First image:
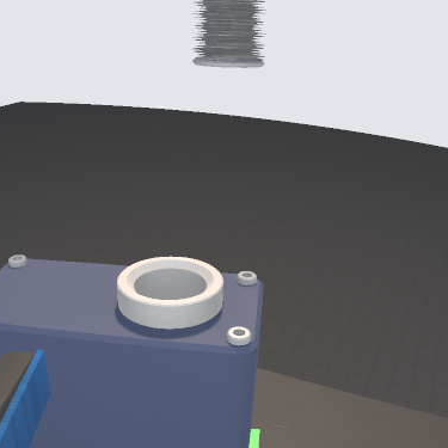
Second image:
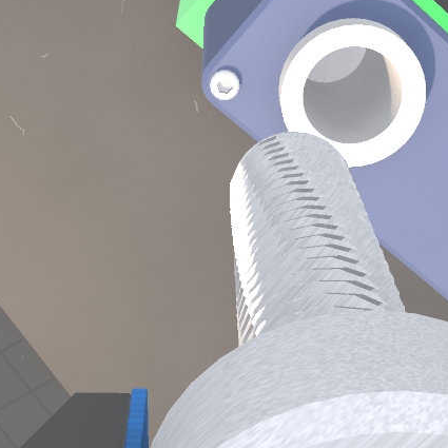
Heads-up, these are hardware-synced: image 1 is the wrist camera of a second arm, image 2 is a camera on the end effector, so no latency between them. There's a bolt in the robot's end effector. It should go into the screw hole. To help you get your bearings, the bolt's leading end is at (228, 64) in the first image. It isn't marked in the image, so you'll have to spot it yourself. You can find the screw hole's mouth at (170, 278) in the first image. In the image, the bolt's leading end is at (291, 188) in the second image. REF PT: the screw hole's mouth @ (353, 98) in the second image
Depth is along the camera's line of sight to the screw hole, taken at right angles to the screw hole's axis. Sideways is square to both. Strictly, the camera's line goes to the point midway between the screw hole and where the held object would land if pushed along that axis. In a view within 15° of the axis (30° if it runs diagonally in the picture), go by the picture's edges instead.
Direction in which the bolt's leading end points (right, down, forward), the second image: [0.00, -0.40, 0.92]
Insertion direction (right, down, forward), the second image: [0.00, -0.40, 0.92]
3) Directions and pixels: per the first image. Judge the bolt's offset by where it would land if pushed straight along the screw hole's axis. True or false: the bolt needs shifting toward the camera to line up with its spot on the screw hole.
True
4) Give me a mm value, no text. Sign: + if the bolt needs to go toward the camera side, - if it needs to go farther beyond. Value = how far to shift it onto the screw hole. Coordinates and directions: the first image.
8.6
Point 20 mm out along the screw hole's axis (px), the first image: (169, 214)
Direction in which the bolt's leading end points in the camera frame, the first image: [-0.02, 0.88, 0.48]
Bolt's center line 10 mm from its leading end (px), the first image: (229, 28)
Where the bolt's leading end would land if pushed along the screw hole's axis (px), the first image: (221, 266)
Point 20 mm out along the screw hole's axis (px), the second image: (366, 124)
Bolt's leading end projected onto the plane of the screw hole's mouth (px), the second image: (271, 93)
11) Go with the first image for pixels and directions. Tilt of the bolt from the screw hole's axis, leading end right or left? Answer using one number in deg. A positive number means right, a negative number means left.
0
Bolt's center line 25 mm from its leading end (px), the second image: (304, 249)
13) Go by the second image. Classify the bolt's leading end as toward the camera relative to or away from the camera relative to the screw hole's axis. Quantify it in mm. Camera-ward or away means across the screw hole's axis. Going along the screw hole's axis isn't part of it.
Toward, 7.2 mm
